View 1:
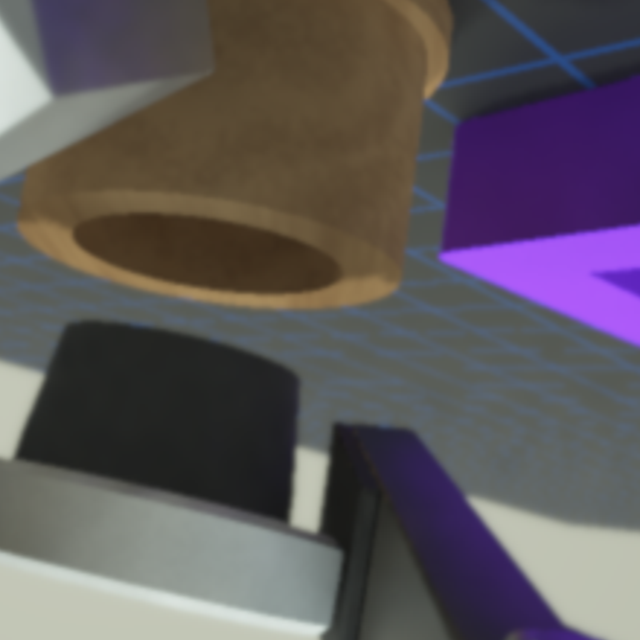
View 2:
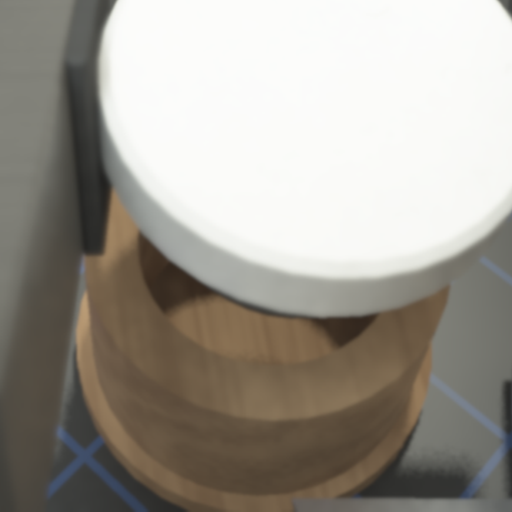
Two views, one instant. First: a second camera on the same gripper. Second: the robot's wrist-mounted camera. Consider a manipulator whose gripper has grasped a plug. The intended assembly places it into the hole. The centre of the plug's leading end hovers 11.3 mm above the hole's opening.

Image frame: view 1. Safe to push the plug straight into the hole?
Not yet. Tilt the plug's back end 4° to the right, pivoting on its leading end. Move the plug 1 mm to the right and 2 mm away from the viewer. Then guide it straight in.

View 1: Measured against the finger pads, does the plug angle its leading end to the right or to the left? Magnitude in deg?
7° right
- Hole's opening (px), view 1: [205, 257]
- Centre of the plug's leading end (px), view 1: [180, 356]
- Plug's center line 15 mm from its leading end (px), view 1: [148, 500]
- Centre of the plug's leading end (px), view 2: [286, 207]
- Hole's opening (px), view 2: [268, 241]
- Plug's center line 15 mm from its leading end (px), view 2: [310, 125]
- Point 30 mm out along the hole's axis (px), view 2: [292, 81]
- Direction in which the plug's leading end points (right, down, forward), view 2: [-0.11, 0.59, 0.80]
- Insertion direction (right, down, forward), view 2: [-0.05, 0.59, 0.81]
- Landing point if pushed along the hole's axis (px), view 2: [278, 259]
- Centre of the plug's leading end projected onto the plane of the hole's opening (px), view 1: [197, 250]

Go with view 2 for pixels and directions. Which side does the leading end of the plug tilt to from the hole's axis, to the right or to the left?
Left

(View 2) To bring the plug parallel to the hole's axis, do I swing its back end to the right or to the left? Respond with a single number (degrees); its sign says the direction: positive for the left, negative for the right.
3
